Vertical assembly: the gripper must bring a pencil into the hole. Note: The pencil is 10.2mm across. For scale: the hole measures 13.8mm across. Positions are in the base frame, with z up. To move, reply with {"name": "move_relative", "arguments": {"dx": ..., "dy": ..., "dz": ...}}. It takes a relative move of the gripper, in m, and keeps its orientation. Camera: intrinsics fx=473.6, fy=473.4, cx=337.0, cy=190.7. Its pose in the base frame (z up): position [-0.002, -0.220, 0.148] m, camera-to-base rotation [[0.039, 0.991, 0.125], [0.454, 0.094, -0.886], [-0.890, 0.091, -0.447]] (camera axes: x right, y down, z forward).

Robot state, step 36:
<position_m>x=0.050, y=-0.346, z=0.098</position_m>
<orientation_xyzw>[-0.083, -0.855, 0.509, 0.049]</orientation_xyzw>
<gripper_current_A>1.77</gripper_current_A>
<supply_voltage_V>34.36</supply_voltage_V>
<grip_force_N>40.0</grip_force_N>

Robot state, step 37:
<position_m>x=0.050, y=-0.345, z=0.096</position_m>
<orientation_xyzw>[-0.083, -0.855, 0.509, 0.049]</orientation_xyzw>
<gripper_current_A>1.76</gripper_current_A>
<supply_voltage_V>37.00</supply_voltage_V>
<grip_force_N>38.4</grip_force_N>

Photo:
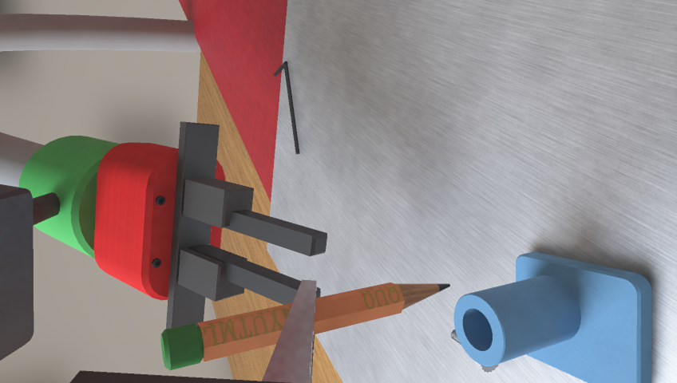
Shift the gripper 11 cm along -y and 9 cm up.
{"name": "move_relative", "arguments": {"dx": 0.000, "dy": -0.110, "dz": 0.090}}

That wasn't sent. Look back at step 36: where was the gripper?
x=0.050, y=-0.346, z=0.098

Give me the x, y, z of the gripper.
x=0.050, y=-0.345, z=0.096

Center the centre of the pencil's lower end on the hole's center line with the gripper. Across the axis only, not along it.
{"name": "move_relative", "arguments": {"dx": 0.013, "dy": 0.010, "dz": 0.000}}
